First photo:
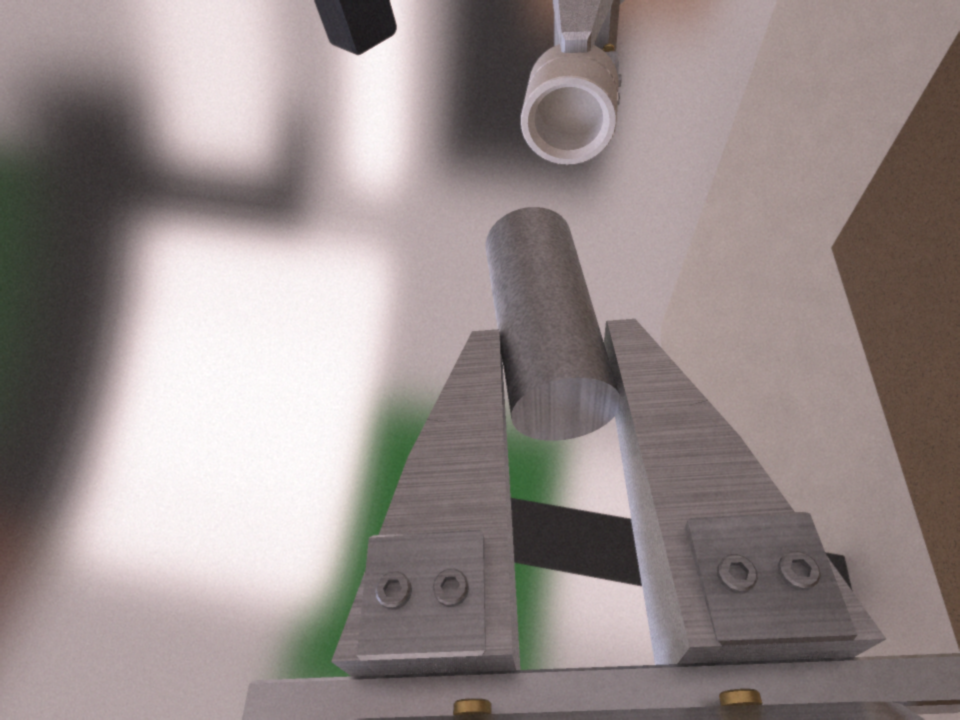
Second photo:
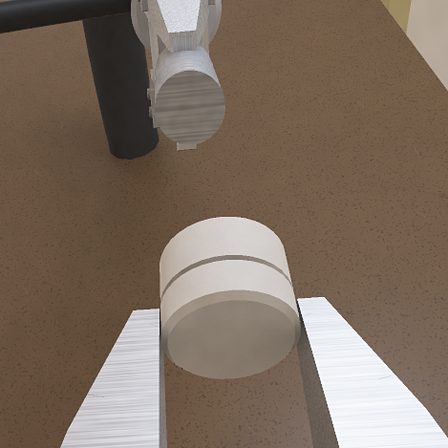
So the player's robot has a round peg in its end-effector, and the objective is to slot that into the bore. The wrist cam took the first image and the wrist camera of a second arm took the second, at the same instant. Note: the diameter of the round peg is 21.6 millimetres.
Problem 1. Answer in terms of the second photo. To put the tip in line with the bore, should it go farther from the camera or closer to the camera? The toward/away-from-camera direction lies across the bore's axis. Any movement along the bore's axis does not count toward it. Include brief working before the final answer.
The second photo: tip at x=190, y=108, bore at x=222, y=265
The first photo: tip at x=528, y=242, bore at x=568, y=123
Let g be the gap along the axis, d the offset away from the second photo's camera, and s the offset to the right in the second photo
s ≈ -4.3 mm
In the second photo it looks 48.0 mm out along the axis: 0.7 g - 0.71 d - 0.02 s = 48.0
In the first photo it looks -5.8 mm across the axis (right is positive): 1.0 d + 0.05 s = -5.8
Solving: g = 62.8 mm, d = -5.6 mm
So: farther
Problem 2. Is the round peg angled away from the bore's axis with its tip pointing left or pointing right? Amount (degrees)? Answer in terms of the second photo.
right, 2°
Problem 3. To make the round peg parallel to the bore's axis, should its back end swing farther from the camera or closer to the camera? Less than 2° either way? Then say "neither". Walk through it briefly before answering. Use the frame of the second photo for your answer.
Tip at x=190, y=108
50 mm back along its center line: x=184, y=72
If it were straight, that would be at x=183, y=34
The difference has a component of 35.5 px farther from the camera
At about 2.78 px/mm, that's 35.5 / 2.78 = 12.8 mm
Its back end leans asin(12.8 / 50) = 15° that way, so its tip points closer to the camera
So: closer
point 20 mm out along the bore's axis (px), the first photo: x=563, y=160
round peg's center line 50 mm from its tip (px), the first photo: x=564, y=406
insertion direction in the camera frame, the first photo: [0.16, -0.79, 0.59]
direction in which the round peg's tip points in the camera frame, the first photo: [-0.09, -0.77, 0.63]
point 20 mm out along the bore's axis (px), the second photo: x=215, y=212
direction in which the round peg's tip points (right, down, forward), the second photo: [0.02, 0.61, -0.80]
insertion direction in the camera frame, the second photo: [0.03, 0.79, -0.61]
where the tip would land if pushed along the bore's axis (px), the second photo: x=202, y=250
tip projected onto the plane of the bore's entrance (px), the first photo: x=551, y=110
